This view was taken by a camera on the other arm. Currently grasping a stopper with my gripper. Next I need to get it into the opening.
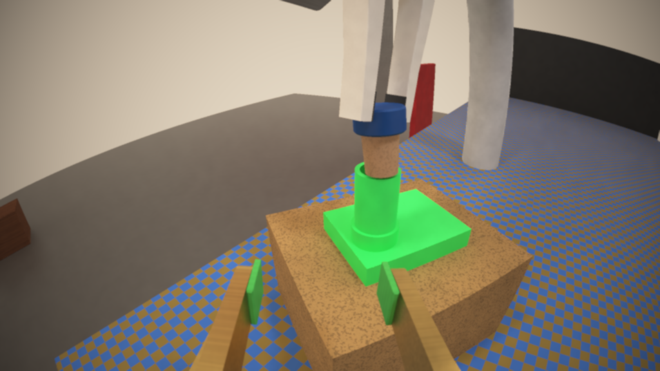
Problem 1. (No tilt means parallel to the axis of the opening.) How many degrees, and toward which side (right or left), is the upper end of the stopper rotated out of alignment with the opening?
4.5° to the left

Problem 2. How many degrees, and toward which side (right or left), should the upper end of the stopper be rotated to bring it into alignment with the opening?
4.5° to the right

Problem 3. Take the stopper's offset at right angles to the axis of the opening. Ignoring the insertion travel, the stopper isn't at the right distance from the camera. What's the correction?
Move it farther from the camera.

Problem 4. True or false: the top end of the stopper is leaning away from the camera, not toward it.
True

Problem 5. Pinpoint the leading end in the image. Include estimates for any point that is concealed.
(381, 171)

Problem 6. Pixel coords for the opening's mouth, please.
(378, 169)

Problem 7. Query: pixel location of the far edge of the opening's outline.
(378, 162)

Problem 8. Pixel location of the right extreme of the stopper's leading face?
(398, 171)

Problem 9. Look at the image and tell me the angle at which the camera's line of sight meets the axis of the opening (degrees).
66.1

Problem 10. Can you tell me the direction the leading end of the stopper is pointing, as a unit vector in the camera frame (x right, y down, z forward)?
[0.09, 0.92, 0.39]

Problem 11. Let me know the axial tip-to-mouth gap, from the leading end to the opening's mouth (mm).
1.1

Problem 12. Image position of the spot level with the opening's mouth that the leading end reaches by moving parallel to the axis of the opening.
(381, 173)
